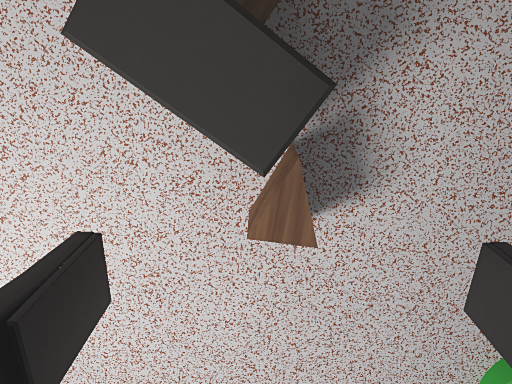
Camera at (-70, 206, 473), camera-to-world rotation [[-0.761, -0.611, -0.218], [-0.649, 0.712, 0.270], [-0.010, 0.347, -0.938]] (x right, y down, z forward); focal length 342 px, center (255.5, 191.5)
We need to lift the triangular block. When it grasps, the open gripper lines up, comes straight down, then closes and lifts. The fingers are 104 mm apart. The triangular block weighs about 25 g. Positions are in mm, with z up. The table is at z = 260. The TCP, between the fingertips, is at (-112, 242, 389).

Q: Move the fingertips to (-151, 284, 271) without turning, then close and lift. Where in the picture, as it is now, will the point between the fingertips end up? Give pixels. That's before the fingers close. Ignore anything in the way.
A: (276, 245)

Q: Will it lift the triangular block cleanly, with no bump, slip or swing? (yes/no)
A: no

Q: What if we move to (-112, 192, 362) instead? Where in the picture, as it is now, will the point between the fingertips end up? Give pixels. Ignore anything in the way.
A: (390, 121)

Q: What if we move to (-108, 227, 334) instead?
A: (295, 168)

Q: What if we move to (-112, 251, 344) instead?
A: (266, 224)

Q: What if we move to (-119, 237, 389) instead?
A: (319, 274)

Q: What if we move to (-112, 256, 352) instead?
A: (259, 241)

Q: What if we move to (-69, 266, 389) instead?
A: (115, 238)

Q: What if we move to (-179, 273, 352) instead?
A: (347, 351)
